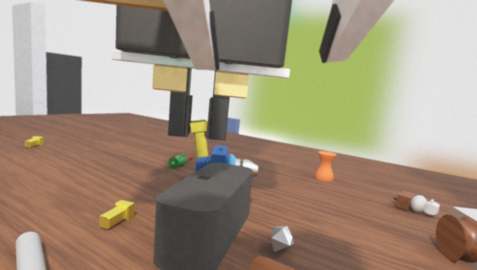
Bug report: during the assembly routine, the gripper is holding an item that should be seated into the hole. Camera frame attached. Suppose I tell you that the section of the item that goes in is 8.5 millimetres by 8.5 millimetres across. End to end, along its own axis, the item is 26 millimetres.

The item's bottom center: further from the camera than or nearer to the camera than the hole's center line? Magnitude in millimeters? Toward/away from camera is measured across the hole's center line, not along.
Hard to tell from this view: probably between 1.0 mm nearer and 9.0 mm further. A closer look or another angle would help.
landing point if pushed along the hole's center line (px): x=200, y=175
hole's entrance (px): x=203, y=177
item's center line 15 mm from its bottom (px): x=199, y=135
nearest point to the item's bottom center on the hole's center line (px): x=205, y=157
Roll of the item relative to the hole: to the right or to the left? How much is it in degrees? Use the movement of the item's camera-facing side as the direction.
Can't tell exactly from this view: somewhere between 16° right and 56° right. A closer look or another angle would help.
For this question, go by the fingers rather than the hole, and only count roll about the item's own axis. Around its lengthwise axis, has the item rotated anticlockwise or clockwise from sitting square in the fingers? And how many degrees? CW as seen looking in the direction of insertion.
Hard to tell from this view: probably between 0° and 40° anticlockwise. I'd look again from closer, or from another side.
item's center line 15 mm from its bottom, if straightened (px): x=203, y=135
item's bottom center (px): x=202, y=155
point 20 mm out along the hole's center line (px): x=205, y=150
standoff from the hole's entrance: 15.0 mm
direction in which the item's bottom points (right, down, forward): [0.09, 0.99, 0.15]
